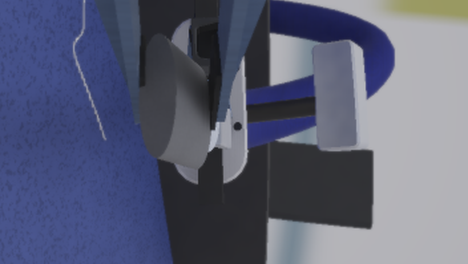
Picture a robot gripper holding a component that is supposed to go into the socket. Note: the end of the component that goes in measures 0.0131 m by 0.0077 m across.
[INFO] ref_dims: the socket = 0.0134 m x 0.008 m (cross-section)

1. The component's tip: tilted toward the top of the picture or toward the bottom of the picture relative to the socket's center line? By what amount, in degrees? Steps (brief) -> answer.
Tip at (219, 130)
30 mm back along its center line: (186, 110)
If it were straight, that would be at (222, 119)
The difference has a component of 9.7 px toward the top of the picture
At about 3.78 px/mm, that's 9.7 / 3.78 = 2.6 mm
Its rear end leans asin(2.6 / 30) = 5° that way, so its tip points toward the bottom of the picture
So: 5° down
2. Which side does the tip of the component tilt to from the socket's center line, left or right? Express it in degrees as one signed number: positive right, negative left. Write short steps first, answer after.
Tip at (219, 130)
30 mm back along its center line: (186, 110)
If it were straight, that would be at (222, 119)
The difference has a component of 35.8 px left
At about 3.82 px/mm, that's 35.8 / 3.82 = 9.4 mm
Its rear end leans asin(9.4 / 30) = 18° that way, so its tip points right
So: 18
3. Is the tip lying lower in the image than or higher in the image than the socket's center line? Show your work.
Tip at (219, 130), socket at (208, 41)
Gap along the axis ≈ 2.3 mm
Pushed straight in, it lands at (219, 130)
Its miss has a component of 89.7 px toward the bottom of the picture
Scale that way ≈ 2.99 px/mm
Offset = 89.7 / 2.99 = 30.0 mm
So: lower
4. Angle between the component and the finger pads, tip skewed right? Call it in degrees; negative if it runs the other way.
22
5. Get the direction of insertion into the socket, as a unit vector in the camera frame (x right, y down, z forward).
[0.04, 0.15, 0.99]
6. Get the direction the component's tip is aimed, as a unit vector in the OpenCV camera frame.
[0.35, 0.22, 0.91]
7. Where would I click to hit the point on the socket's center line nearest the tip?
(208, 39)
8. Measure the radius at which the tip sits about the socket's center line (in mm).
30.2
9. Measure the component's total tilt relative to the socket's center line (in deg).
19
